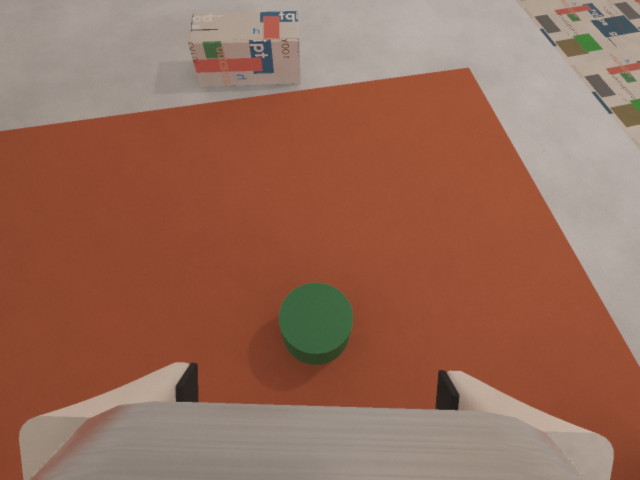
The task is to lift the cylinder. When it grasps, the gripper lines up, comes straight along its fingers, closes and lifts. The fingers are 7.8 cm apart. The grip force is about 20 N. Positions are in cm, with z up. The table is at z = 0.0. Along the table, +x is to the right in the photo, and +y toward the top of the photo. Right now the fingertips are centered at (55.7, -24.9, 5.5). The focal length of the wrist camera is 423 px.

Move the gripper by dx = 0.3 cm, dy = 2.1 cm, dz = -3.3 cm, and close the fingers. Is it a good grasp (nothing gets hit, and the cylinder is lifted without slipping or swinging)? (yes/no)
no

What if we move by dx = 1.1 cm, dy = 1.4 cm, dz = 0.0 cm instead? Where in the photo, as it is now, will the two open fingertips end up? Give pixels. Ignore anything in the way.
(237, 339) and (463, 346)
